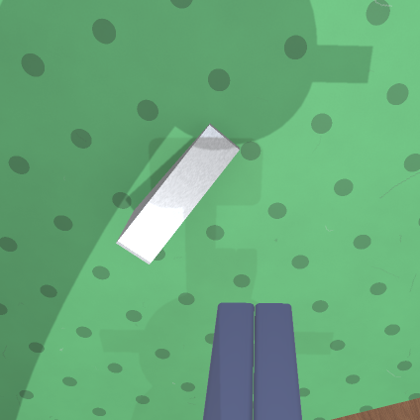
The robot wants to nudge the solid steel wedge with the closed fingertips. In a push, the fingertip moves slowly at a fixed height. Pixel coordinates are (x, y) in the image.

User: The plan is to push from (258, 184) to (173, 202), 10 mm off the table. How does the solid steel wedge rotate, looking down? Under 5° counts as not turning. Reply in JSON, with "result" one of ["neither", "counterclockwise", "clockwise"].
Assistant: {"result": "counterclockwise"}
